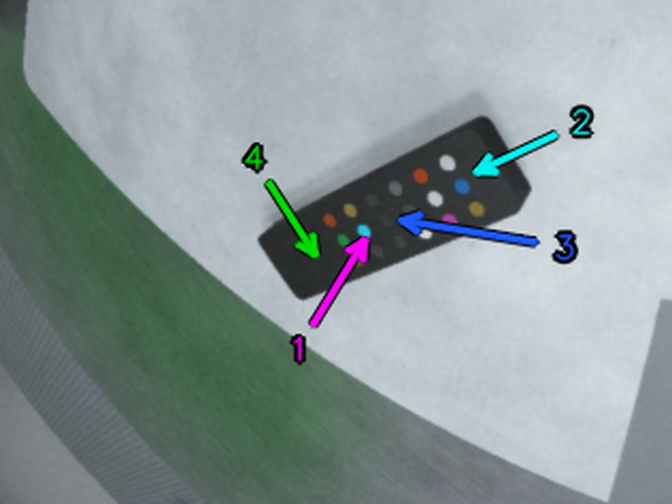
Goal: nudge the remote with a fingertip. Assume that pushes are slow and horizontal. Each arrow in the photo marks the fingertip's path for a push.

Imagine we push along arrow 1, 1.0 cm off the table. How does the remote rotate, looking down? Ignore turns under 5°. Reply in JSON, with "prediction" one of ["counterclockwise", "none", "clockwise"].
{"prediction": "clockwise"}
